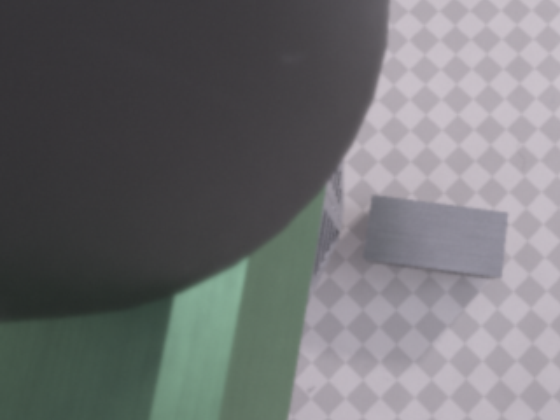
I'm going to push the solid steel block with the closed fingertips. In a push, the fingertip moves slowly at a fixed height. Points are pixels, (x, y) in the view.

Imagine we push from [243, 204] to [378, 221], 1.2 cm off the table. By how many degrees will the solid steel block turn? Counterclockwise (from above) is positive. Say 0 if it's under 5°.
0
